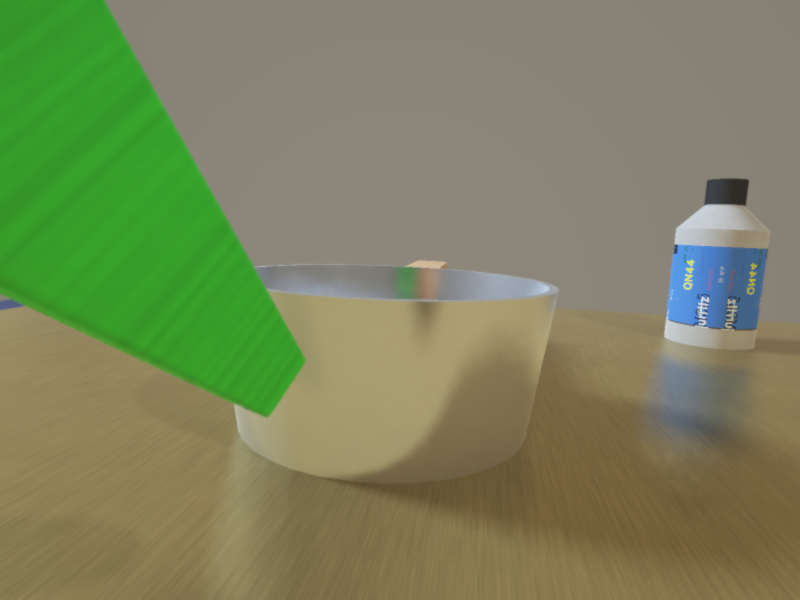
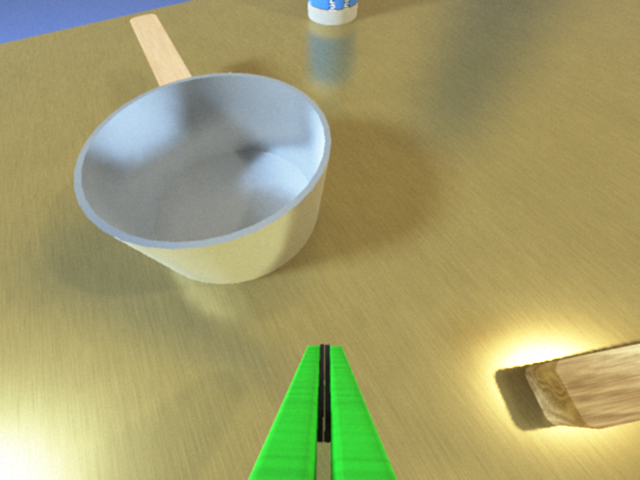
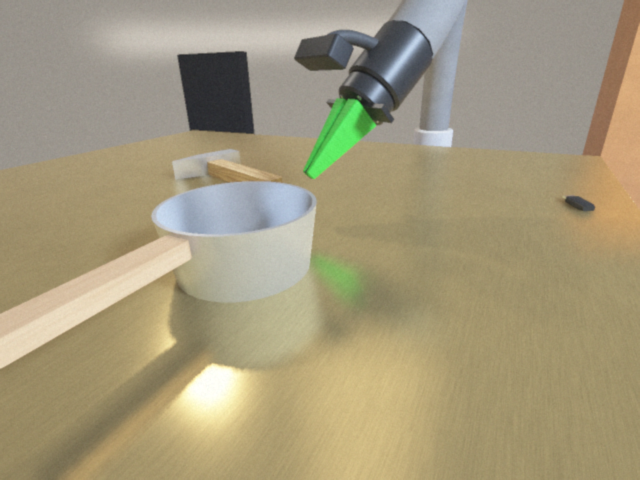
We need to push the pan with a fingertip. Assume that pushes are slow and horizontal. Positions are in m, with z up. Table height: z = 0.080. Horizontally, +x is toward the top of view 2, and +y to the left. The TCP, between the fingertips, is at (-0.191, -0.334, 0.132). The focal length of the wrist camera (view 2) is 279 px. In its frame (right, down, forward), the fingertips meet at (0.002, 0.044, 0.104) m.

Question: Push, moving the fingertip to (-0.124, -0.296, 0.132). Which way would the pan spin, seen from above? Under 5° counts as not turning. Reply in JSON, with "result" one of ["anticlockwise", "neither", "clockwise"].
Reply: {"result": "neither"}

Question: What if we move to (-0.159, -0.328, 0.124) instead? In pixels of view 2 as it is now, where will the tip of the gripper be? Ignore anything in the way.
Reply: (310, 283)

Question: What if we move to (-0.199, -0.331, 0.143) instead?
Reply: (315, 378)
